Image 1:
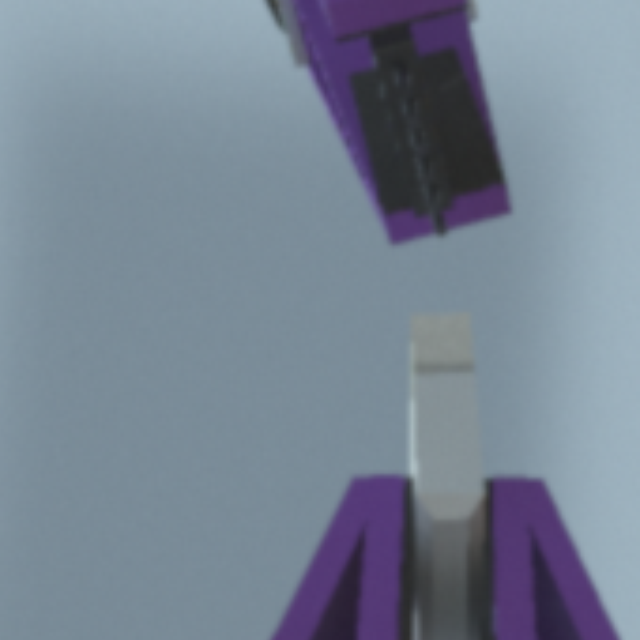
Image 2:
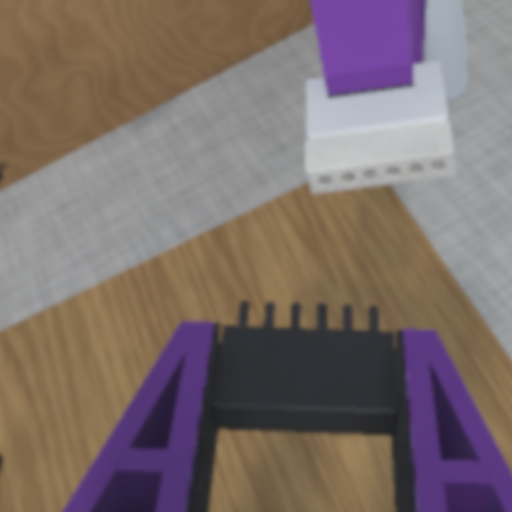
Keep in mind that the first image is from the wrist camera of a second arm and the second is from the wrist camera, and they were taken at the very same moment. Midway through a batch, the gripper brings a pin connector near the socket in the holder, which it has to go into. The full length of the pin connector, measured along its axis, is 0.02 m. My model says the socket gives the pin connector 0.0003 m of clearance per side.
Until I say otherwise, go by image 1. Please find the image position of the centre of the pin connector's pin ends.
[424, 164]
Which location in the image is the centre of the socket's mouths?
[439, 408]
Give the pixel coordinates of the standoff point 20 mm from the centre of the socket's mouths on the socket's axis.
[432, 278]
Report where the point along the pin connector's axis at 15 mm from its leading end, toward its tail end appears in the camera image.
[402, 92]
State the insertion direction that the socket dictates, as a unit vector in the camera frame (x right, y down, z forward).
[0.04, 0.48, -0.88]
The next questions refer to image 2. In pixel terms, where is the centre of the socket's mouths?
[381, 174]
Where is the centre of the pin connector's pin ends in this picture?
[309, 306]
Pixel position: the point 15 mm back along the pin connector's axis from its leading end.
[306, 390]
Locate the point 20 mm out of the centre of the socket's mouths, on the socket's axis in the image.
[389, 274]
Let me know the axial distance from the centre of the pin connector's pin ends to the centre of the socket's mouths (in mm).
24 mm
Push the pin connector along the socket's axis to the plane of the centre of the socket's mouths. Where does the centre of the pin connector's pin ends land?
[309, 180]
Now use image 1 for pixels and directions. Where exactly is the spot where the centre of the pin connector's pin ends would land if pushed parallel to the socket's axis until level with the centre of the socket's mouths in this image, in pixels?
[432, 313]
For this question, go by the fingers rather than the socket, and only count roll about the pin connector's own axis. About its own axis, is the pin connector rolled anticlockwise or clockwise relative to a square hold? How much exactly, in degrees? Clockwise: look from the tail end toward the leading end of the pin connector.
0°
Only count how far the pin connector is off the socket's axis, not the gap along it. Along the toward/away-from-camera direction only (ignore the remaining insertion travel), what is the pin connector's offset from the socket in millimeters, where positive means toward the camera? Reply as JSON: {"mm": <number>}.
{"mm": 11}
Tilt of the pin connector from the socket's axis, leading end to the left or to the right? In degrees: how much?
Right, 8°
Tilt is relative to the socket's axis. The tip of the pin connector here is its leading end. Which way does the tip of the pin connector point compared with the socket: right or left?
Right
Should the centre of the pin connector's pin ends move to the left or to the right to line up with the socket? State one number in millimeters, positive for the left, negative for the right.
0
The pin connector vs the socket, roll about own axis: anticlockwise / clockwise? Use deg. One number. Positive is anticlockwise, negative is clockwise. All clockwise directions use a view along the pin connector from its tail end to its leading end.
-12
